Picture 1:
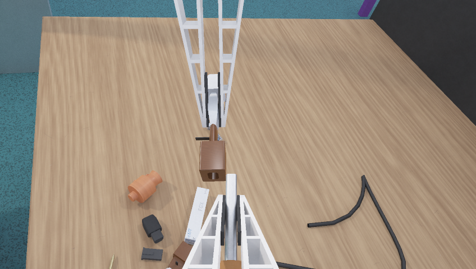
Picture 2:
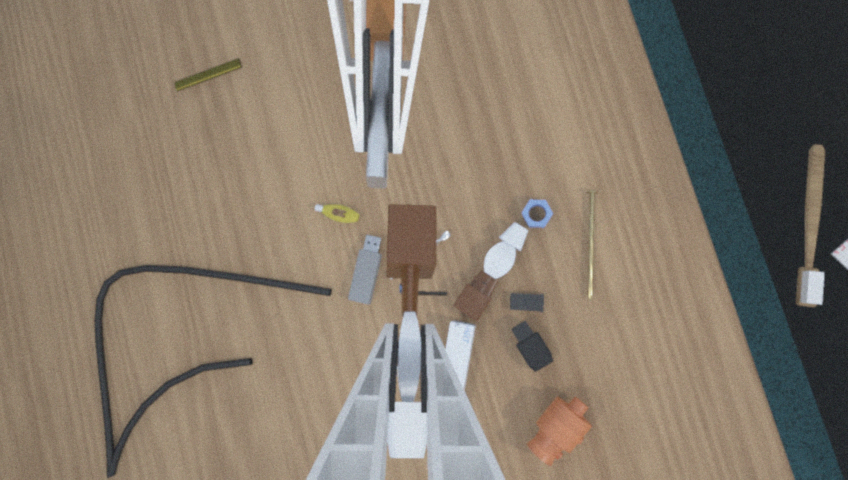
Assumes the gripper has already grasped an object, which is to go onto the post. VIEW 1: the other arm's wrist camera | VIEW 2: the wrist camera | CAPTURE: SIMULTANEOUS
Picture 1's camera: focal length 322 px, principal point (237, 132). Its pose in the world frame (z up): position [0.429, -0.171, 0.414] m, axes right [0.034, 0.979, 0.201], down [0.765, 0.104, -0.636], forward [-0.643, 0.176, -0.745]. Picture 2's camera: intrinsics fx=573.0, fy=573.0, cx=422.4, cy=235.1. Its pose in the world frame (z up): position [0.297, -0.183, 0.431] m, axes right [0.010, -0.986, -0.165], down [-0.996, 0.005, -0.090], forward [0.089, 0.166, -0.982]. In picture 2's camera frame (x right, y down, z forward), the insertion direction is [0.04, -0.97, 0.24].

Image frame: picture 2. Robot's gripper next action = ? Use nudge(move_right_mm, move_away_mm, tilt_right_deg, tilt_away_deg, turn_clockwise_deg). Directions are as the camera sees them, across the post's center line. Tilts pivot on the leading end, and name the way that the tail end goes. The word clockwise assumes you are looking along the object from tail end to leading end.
nudge(-11.8, -12.2, -1, 3, -2)
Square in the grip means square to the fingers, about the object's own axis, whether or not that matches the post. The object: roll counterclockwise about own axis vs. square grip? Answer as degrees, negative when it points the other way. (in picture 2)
-2
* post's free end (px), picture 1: (231, 177)
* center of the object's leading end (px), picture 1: (213, 175)
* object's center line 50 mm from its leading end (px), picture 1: (214, 108)
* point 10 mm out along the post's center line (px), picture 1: (231, 162)
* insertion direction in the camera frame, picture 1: [0.00, 0.85, -0.52]
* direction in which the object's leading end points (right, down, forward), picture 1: [0.02, 0.88, -0.47]
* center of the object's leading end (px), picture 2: (411, 215)
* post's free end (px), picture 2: (376, 182)
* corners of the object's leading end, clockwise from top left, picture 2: (388, 203), (437, 205), (431, 225), (387, 224)
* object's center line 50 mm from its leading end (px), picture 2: (408, 368)
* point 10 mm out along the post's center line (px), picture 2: (374, 213)
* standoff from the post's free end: 7 mm
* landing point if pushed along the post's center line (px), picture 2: (412, 196)
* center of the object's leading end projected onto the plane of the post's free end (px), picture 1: (212, 185)
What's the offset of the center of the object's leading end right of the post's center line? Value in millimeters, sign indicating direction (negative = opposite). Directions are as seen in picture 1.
-11
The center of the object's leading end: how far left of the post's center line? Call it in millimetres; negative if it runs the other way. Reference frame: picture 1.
+11
